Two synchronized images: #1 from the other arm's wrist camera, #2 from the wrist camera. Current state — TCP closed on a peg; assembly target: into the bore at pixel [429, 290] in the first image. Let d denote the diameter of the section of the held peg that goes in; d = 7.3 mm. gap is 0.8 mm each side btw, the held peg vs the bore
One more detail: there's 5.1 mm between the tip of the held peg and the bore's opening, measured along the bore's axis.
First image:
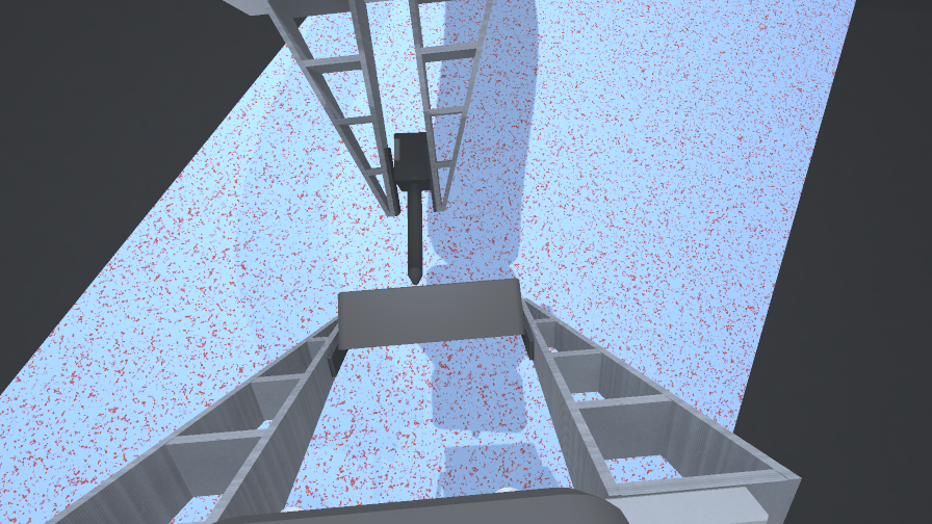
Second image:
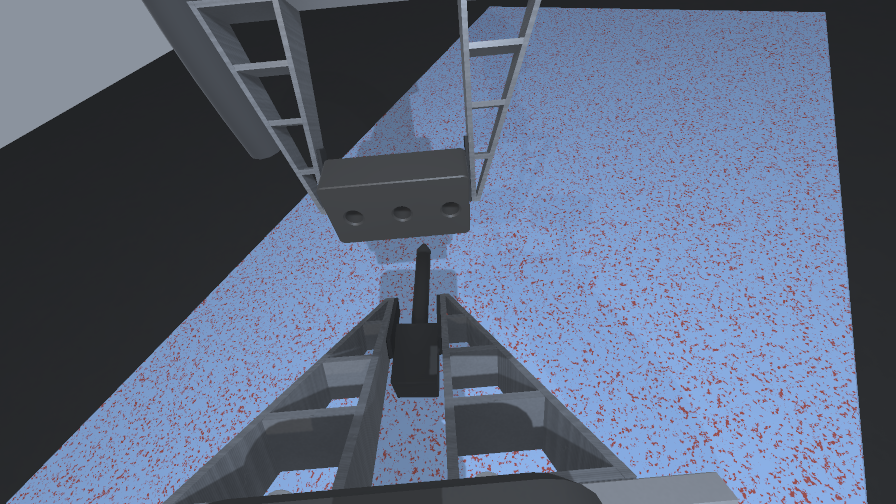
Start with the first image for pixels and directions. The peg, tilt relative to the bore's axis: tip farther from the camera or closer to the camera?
farther

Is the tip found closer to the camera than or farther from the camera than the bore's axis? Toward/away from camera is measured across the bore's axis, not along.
farther

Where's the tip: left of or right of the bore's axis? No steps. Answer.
left
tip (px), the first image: (415, 284)
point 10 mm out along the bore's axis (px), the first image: (428, 267)
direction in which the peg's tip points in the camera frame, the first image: [0.03, 0.99, -0.14]
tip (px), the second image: (424, 244)
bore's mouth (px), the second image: (402, 213)
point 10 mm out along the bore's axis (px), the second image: (401, 229)
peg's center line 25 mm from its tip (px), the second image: (421, 284)
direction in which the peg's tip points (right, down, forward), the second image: [0.00, -0.76, 0.65]
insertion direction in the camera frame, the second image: [-0.06, -0.78, 0.62]
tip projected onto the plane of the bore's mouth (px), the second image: (424, 237)
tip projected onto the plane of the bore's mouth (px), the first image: (416, 295)

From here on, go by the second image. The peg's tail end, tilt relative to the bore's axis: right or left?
left

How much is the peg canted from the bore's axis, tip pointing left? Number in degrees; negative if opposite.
-3.1
